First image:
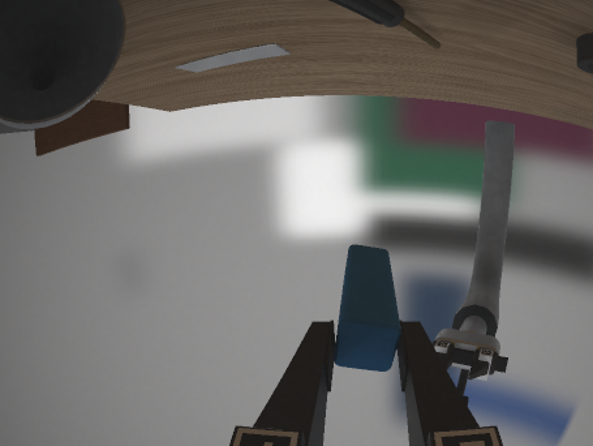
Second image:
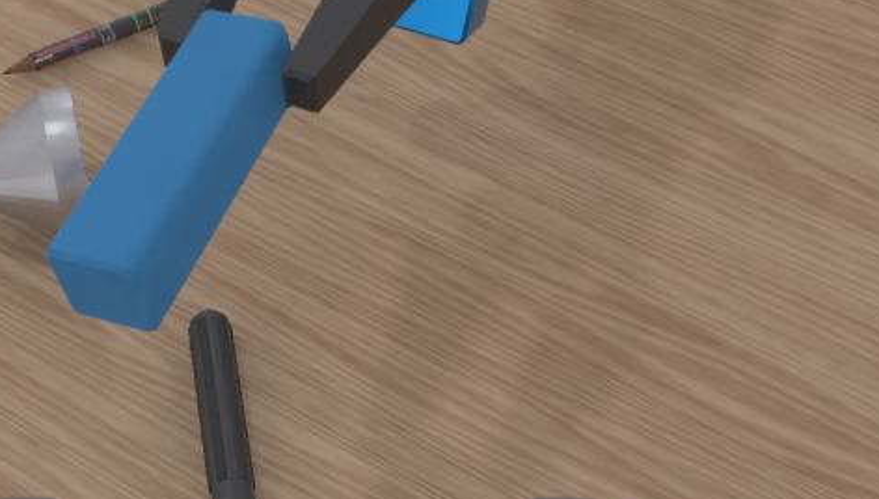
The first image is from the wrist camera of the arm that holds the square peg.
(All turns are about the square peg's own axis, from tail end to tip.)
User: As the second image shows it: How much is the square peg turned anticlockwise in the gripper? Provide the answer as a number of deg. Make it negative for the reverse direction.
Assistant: 9
